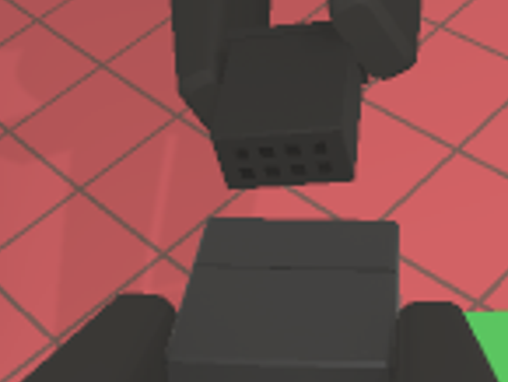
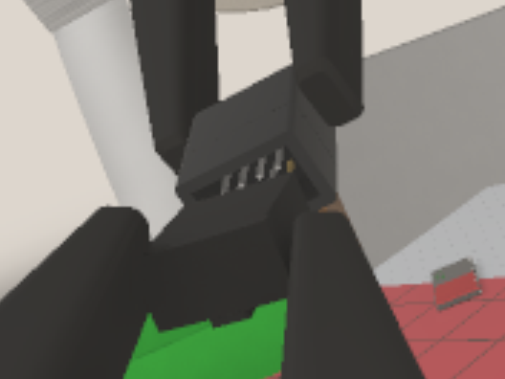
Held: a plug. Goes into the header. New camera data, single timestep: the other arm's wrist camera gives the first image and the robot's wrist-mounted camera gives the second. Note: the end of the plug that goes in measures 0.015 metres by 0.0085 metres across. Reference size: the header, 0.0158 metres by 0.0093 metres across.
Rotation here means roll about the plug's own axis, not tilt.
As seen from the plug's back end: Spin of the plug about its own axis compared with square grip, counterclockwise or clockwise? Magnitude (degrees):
counterclockwise, 21 degrees
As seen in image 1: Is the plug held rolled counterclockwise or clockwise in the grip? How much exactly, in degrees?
clockwise, 21 degrees
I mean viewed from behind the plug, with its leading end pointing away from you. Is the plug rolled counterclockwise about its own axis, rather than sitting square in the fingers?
yes
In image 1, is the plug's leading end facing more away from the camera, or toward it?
toward
